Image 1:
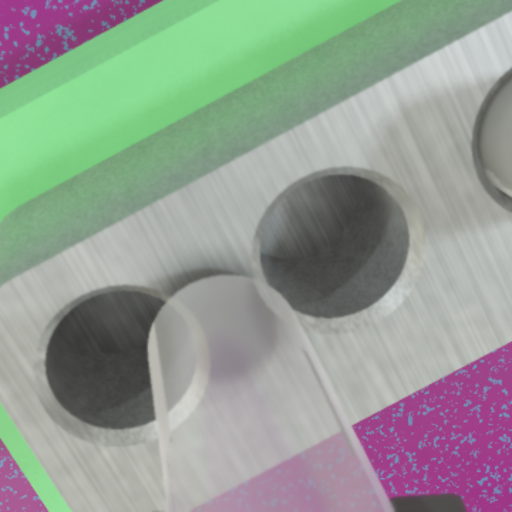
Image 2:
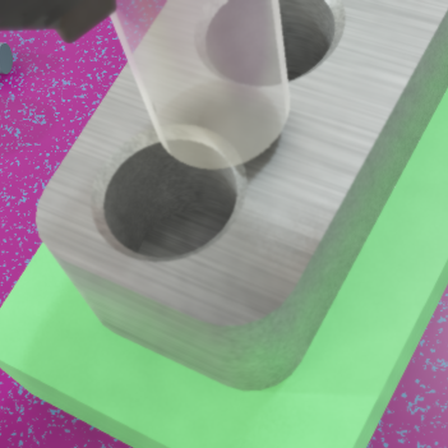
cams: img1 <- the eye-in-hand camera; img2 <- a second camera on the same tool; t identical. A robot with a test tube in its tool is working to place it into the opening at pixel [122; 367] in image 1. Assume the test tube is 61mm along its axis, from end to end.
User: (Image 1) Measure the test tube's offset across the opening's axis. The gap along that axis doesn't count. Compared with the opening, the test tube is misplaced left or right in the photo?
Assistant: Right
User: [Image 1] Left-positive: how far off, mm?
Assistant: -18 mm
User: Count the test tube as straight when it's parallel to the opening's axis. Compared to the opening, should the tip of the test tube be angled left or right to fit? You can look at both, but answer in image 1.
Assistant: Left.
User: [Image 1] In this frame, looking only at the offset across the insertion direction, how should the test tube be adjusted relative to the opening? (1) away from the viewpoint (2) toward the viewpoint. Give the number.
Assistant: 1
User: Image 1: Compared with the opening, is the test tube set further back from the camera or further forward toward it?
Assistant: Further forward
